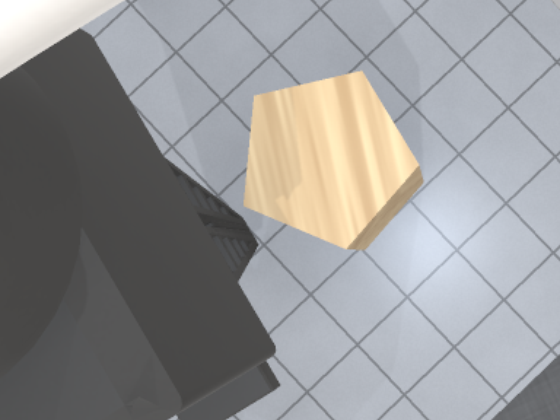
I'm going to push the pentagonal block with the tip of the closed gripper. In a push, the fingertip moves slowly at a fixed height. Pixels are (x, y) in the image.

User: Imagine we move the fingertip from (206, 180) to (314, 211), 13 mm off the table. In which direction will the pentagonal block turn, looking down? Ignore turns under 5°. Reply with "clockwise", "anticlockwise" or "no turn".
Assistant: anticlockwise
